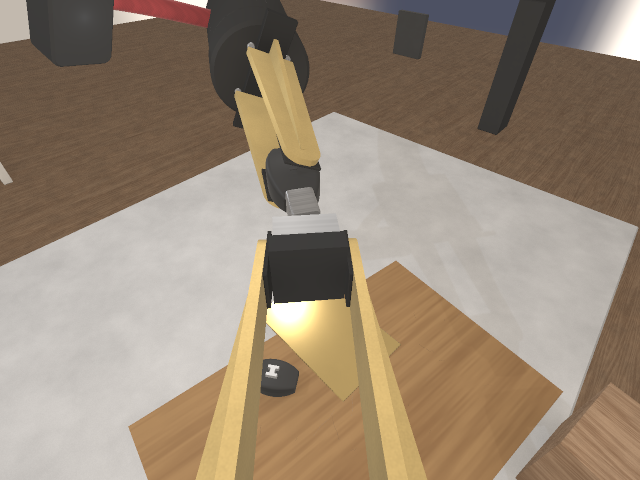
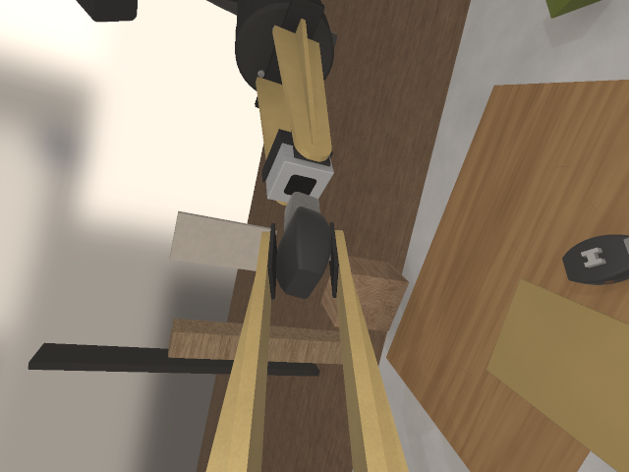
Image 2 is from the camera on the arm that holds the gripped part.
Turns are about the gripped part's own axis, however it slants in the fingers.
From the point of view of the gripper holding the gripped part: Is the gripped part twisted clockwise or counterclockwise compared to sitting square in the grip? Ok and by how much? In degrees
24 deg clockwise
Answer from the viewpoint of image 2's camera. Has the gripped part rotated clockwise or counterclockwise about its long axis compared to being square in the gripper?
clockwise
